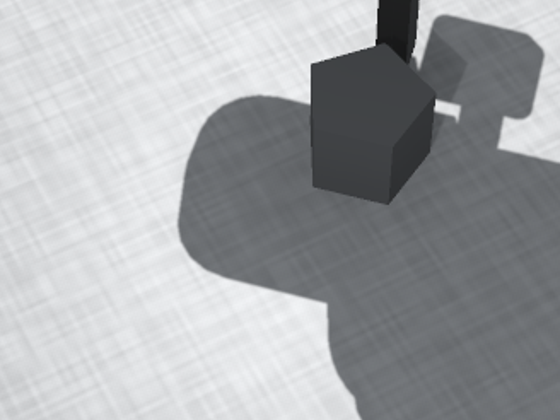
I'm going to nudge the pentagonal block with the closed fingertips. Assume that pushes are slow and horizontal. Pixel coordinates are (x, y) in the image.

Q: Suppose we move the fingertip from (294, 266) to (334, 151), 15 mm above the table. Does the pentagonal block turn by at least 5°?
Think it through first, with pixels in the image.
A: In the image, it goes mostly up.
The center of mass is at (366, 124). Projected to the push's height, it's at (365, 131).
The push's line passes left of the center of mass.
Pushing up, left of the center of mass, turns it clockwise.
Answer: Yes.
